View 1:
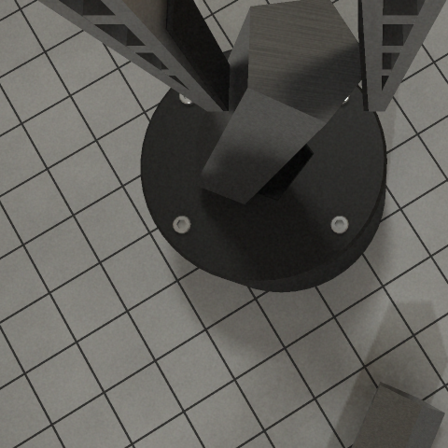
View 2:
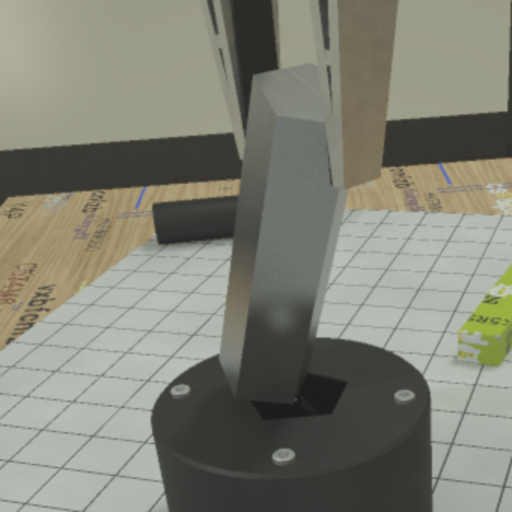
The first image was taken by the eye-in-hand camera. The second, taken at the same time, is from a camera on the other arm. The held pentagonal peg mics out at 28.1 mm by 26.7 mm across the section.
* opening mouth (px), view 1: [263, 153]
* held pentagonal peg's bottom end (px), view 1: [232, 162]
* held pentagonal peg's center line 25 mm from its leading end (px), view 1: [246, 142]
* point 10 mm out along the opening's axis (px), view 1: [258, 145]
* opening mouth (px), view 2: [296, 394]
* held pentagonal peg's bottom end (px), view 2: [264, 373]
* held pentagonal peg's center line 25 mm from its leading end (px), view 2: [275, 311]
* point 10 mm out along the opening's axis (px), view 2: [293, 365]
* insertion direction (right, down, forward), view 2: [0.06, 0.84, 0.54]
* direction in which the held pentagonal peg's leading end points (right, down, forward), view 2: [-0.19, 0.64, 0.74]
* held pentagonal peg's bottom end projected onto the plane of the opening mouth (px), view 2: [266, 389]
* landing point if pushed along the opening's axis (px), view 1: [236, 166]

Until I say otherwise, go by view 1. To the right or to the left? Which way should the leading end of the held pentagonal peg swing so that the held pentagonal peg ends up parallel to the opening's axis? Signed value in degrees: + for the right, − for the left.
+22

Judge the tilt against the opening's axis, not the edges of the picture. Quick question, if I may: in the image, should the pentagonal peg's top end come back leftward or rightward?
It should come back 22° leftward.

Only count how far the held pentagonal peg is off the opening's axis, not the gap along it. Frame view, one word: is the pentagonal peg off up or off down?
down

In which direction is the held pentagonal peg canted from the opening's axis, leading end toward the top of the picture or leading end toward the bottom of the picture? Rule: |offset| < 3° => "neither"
neither
